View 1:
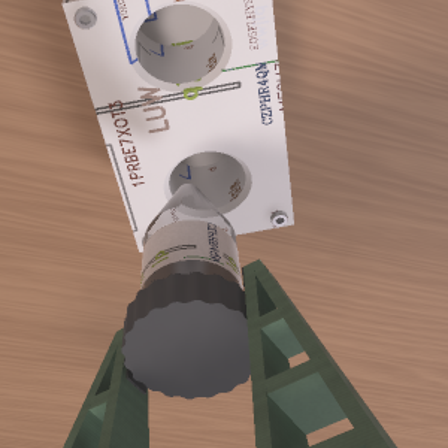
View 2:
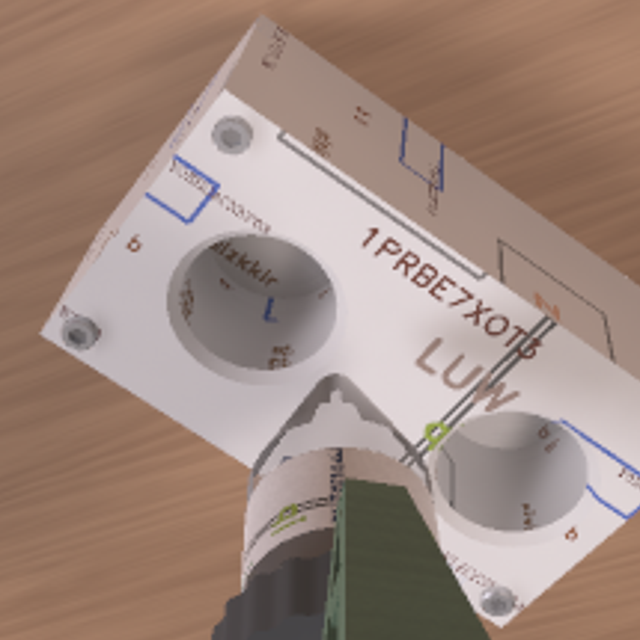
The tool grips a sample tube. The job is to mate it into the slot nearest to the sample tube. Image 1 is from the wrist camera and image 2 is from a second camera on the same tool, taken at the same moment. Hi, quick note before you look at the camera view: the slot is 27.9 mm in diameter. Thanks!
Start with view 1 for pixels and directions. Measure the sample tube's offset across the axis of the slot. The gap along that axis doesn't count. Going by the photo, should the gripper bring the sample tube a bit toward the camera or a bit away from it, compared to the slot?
A bit away from the camera, 14.4 mm.
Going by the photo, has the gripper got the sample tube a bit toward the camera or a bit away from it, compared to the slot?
A bit toward the camera, 14.4 mm.
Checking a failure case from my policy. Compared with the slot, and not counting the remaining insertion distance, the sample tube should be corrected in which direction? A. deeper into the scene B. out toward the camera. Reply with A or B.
A
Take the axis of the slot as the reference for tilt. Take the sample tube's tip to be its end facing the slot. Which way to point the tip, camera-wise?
Toward the camera.
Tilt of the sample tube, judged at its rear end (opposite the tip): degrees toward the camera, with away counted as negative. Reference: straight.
6°
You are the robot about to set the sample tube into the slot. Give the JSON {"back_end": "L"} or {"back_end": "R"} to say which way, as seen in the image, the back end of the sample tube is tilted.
{"back_end": "L"}
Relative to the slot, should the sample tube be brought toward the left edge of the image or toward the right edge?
It should be brought toward the right edge.
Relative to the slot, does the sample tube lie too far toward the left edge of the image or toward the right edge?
It lies too far toward the left edge.
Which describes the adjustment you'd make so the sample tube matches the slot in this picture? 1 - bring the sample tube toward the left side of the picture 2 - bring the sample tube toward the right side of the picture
2
